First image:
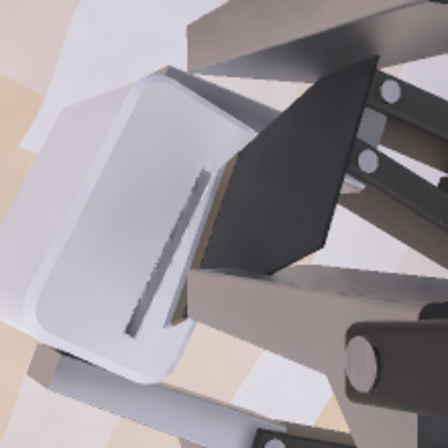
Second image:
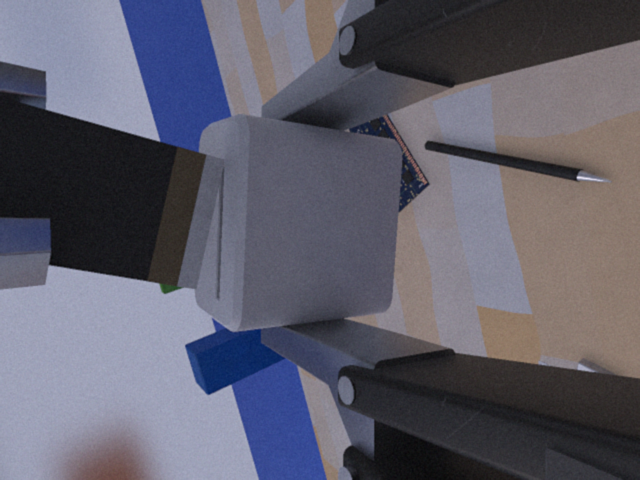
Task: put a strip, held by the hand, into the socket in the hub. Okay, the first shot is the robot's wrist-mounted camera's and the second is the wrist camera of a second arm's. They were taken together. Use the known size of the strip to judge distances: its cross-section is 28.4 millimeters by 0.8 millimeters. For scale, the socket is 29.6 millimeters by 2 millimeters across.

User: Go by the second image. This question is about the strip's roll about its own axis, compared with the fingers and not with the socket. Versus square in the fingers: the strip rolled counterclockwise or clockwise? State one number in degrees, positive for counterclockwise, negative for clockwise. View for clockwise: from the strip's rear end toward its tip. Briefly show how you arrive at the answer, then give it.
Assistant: Across its tip, its midline runs from (196, 287) to (224, 161)
Square in the fingers, that would run from (201, 285) to (218, 170)
So it's rolled about 24° clockwise
Answer: -24
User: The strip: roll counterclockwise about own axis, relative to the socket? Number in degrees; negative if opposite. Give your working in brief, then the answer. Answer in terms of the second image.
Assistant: Across its tip, its midline runs from (196, 287) to (224, 161)
Matched to the socket, that would run from (196, 286) to (224, 161)
So it's rolled about 2° counterclockwise
Answer: 2
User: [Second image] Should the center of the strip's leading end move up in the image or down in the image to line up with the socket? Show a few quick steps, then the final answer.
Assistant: Tip at (210, 224), socket at (219, 233)
Gap along the axis ≈ 3.0 mm
Pushed straight in, it lands at (223, 224)
Its miss has a component of 8.7 px up in the image
Scale that way ≈ 4.54 px/mm
Offset = 8.7 / 4.54 = 1.9 mm
Answer: Down
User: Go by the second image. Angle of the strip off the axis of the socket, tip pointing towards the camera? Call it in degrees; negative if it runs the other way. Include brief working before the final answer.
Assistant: If it were straight, the strip would be seen about 70° from end-on
It's seen about 81° from end-on
Its rear end leans 81 - 70 = 11° away from the camera, so its tip points towards the camera
Answer: 11
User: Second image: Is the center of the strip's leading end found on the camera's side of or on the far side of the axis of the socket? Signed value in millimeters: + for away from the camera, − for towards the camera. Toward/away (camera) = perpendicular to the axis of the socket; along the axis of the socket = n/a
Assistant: -2.4
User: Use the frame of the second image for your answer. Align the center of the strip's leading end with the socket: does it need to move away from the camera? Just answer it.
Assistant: Yes
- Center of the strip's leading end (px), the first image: (194, 246)
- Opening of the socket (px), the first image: (169, 251)
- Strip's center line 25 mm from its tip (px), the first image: (249, 205)
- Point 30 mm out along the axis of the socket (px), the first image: (254, 259)
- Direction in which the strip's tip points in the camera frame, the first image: [-0.40, 0.25, 0.88]
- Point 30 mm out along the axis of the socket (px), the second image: (65, 231)
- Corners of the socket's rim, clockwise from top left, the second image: (220, 166), (223, 165), (218, 299), (215, 297)
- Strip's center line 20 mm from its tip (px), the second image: (110, 201)
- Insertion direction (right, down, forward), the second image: [0.84, 0.00, 0.55]
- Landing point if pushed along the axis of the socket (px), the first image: (186, 245)
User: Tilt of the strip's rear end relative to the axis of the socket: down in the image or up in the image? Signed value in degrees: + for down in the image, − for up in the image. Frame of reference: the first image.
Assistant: -14
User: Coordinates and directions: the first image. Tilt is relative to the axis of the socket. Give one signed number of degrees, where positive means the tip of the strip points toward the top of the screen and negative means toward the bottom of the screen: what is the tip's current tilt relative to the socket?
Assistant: -14
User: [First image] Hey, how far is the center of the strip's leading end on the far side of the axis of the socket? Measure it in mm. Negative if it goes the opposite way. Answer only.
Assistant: 2.8
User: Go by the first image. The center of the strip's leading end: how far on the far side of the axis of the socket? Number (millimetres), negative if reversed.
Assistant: 2.8
